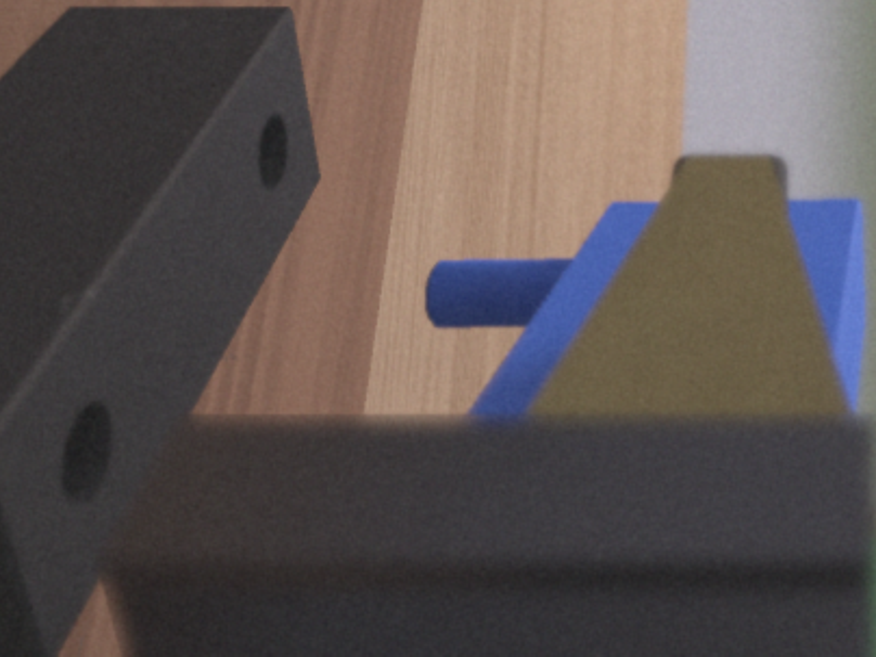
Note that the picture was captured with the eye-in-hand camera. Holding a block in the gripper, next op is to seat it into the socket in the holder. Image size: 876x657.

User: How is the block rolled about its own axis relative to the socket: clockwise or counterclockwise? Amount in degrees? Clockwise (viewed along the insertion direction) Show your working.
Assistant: Across its leading end, its midline runs from (358, 340) to (363, 410)
Matched to the socket, that would run from (354, 346) to (367, 403)
So it's rolled about 19° clockwise
=> 19° clockwise
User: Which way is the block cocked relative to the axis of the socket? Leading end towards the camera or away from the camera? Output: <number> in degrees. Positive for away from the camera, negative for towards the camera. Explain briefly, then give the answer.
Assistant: If it were straight, the block would be seen about 73° from end-on
It's seen about 70° from end-on
Its back end leans 73 - 70 = 3° towards the camera, so its leading end points away from the camera
=> 3
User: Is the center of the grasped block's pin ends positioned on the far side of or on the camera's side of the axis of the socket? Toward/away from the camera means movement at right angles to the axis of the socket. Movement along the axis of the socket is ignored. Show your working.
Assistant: Leading end at (360, 375), socket at (193, 282)
Gap along the axis ≈ 11.8 mm
Pushed straight in, it lands at (207, 375)
Its miss has a component of 25.4 px away from the camera
Scale that way ≈ 5.43 px/mm
Offset = 25.4 / 5.43 = 4.7 mm
=> far side
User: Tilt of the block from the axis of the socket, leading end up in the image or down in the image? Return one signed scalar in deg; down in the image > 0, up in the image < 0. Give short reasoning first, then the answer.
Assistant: Leading end at (360, 375)
30 mm back along its center line: (749, 371)
If it were straight, that would be at (751, 375)
The difference has a component of 4.3 px up in the image
At about 13.77 px/mm, that's 4.3 / 13.77 = 0.3 mm
Its back end leans asin(0.3 / 30) = 1° that way, so its leading end points down in the image
=> 1
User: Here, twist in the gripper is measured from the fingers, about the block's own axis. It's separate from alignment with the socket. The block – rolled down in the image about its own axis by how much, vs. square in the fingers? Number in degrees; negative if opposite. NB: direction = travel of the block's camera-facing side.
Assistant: -19
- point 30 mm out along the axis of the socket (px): (592, 282)
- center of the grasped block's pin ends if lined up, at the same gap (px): (349, 282)
